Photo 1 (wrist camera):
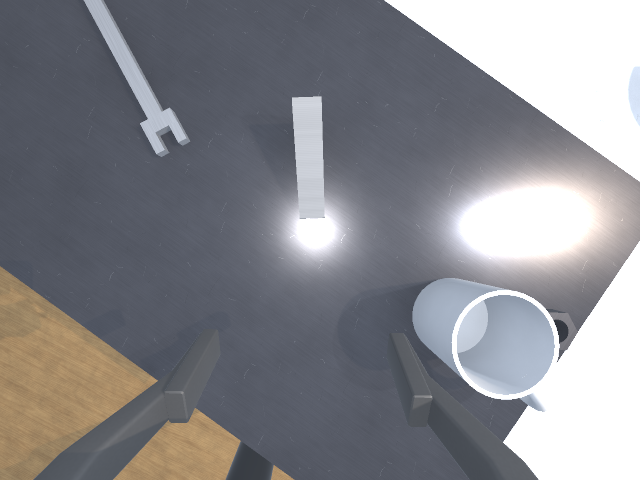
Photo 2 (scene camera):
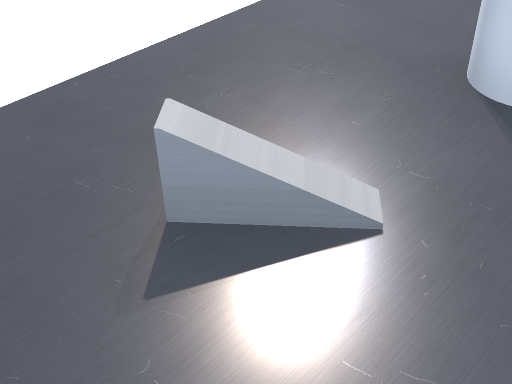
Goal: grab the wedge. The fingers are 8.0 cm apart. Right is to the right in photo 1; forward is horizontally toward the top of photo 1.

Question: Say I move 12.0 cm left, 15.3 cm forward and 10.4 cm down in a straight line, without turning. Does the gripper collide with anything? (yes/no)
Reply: no
